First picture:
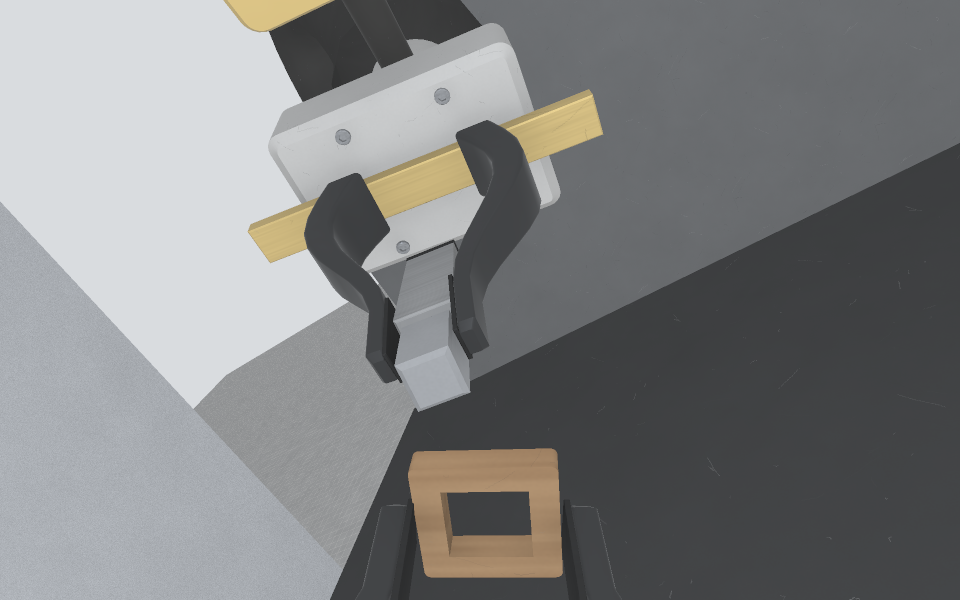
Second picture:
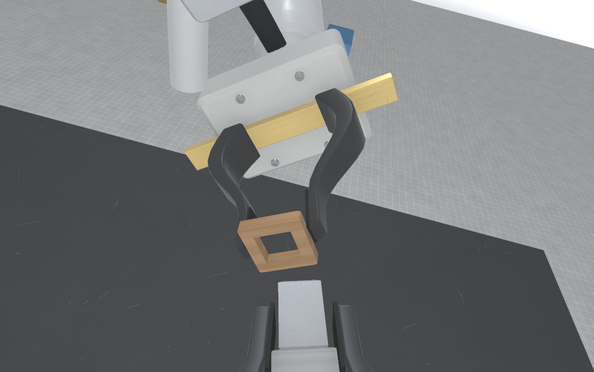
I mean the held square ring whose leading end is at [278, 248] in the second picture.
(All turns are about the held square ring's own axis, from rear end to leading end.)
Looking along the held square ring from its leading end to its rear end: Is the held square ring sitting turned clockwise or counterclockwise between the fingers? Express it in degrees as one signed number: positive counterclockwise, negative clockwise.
-5
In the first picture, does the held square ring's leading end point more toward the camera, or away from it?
Away
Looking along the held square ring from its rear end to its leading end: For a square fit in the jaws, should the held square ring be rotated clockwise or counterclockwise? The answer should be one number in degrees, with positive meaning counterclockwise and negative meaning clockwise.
-5
